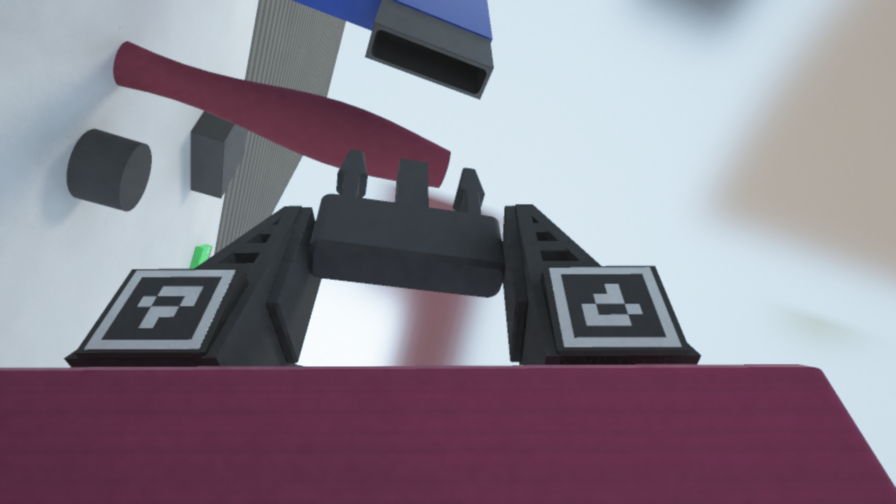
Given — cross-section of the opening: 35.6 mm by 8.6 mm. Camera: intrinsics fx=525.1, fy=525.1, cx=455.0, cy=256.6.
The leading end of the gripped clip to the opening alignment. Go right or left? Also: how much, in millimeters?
right, 1.4 mm
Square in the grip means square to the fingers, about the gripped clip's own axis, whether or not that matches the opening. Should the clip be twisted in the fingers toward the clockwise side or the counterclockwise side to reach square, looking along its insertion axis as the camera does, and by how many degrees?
the counterclockwise side, 13 degrees
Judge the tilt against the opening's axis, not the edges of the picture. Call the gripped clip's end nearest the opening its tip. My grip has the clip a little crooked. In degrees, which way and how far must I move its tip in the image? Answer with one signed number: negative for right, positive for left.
-3°
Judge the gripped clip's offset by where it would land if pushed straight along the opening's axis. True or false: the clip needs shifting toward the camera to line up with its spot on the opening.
True
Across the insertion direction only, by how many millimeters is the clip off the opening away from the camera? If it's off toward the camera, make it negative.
+7.5 mm
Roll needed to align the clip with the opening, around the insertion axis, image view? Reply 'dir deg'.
cw 9
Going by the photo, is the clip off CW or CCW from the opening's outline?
It's off 9° CCW.
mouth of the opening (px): (429, 63)
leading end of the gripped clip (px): (412, 171)
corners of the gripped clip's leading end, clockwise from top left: (349, 148), (476, 169), (469, 192), (347, 174)
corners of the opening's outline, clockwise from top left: (377, 27), (488, 70), (477, 95), (369, 55)
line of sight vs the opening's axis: 21°
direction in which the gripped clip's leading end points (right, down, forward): [-0.04, -0.67, 0.74]
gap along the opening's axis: 49.9 mm
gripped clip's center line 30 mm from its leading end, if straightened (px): (402, 252)
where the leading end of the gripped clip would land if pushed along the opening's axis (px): (422, 86)
